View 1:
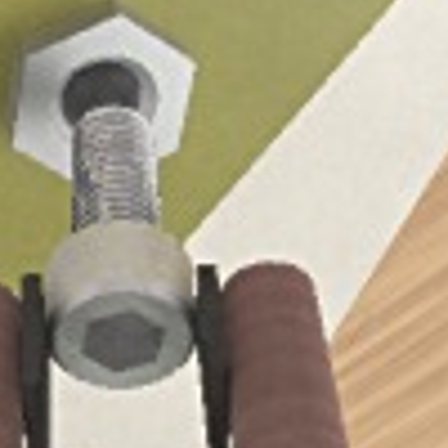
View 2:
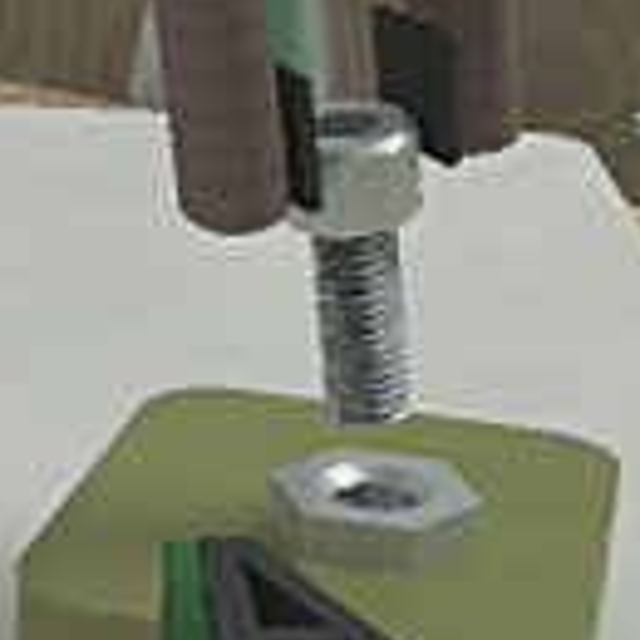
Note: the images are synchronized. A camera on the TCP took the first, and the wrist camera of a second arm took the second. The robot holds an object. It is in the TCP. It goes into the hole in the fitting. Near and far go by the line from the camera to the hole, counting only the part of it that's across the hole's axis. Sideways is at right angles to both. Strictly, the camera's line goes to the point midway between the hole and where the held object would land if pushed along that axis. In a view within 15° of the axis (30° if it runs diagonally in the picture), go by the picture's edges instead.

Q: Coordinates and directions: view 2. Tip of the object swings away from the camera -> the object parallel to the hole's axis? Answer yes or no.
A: No
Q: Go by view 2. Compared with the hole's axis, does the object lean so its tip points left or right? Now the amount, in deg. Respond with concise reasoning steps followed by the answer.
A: Tip at (368, 408)
30 mm back along its center line: (347, 166)
If it were straight, that would be at (388, 152)
The difference has a component of 38.6 px left
At about 9.23 px/mm, that's 38.6 / 9.23 = 4.2 mm
Its back end leans asin(4.2 / 30) = 8° that way, so its tip points right
Answer: Right, 8 deg
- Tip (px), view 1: (112, 137)
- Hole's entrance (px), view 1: (104, 105)
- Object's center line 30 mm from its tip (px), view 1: (121, 308)
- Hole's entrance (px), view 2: (376, 486)
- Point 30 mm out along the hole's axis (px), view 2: (396, 235)
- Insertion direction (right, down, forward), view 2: [-0.03, 0.91, 0.40]
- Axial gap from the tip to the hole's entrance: 9.4 mm
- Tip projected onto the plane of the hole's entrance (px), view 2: (362, 485)
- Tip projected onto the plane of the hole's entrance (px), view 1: (94, 99)
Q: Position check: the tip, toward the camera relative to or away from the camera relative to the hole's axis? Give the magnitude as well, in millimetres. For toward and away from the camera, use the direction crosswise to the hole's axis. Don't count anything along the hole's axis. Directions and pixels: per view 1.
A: Toward, 1.4 mm
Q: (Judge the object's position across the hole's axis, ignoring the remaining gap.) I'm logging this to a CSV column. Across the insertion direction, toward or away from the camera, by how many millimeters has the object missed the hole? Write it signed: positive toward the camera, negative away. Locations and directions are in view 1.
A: 1.4
